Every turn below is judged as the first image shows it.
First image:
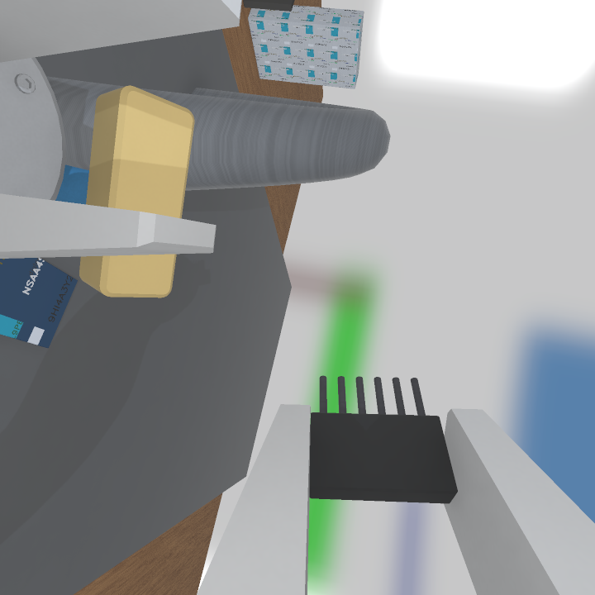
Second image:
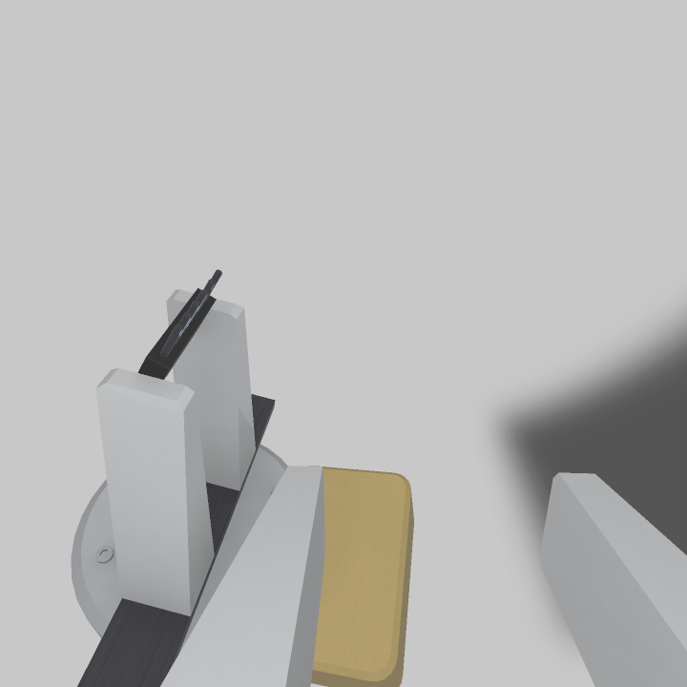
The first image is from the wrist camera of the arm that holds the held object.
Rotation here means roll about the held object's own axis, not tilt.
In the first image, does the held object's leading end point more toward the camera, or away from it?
Away
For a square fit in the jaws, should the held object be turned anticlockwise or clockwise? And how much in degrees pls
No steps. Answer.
0 deg
